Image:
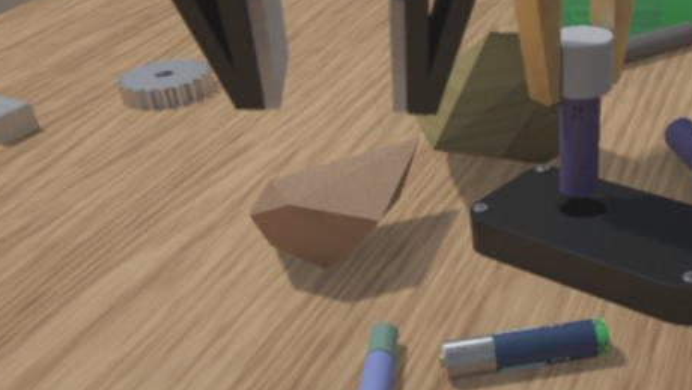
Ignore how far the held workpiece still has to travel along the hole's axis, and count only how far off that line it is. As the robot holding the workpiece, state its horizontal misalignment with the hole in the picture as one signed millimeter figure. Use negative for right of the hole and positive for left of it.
+1 mm
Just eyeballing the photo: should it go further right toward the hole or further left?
It should go further right.
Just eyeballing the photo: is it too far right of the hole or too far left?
It's too far left.
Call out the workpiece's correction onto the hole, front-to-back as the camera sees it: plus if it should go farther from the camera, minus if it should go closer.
-2 mm
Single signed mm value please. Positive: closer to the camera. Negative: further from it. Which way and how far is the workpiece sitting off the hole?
-2
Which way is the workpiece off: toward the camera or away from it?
Away from the camera, 2 mm.
